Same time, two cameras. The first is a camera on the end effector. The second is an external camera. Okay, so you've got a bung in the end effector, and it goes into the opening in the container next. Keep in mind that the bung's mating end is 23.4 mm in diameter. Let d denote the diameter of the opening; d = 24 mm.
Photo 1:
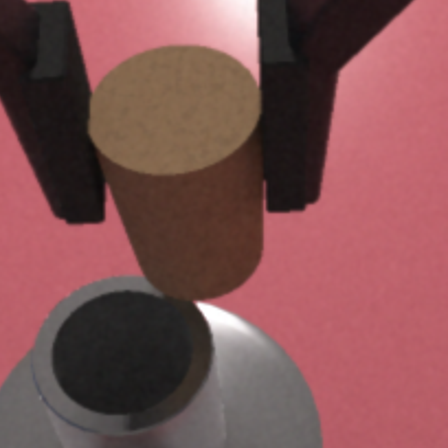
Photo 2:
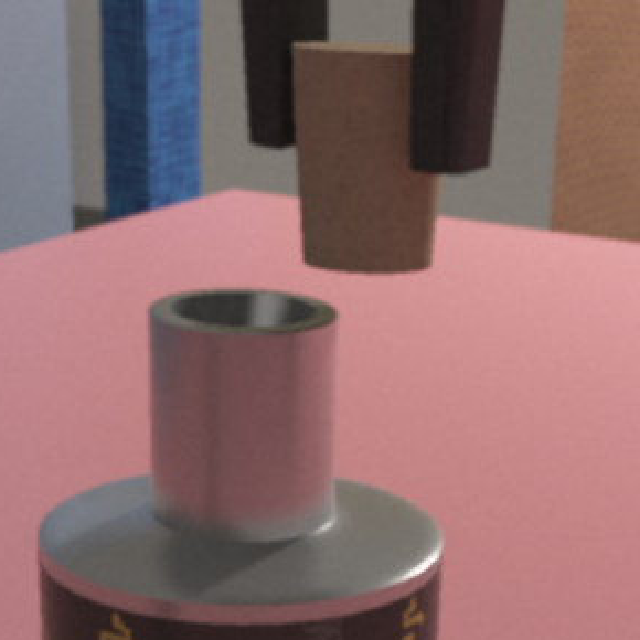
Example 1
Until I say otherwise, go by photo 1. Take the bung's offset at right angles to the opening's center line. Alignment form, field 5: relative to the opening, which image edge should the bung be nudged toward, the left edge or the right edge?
Left edge
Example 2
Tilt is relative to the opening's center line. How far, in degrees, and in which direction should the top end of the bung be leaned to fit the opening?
2° to the right
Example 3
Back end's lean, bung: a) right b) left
b
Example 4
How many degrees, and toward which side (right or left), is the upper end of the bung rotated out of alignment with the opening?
2° to the left
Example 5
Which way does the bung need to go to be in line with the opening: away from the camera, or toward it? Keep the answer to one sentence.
It needs to go toward the camera.
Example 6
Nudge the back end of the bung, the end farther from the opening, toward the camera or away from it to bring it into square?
Toward the camera
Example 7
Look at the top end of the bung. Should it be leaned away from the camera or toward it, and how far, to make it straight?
Toward the camera, 2 degrees
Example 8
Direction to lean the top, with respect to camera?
Toward the camera.
